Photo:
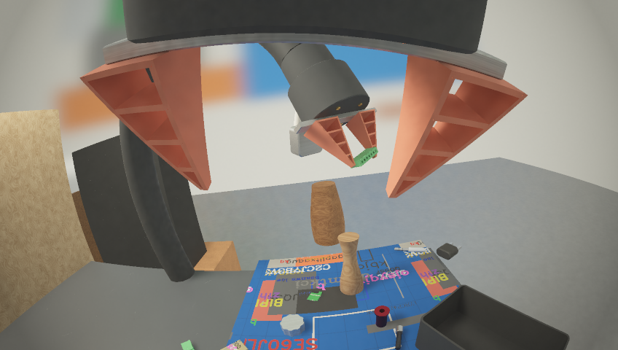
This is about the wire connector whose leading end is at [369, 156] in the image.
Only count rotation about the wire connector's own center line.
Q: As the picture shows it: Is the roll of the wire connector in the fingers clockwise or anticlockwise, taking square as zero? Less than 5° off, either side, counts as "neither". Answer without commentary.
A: anticlockwise
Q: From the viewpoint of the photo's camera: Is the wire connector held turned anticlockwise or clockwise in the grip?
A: anticlockwise
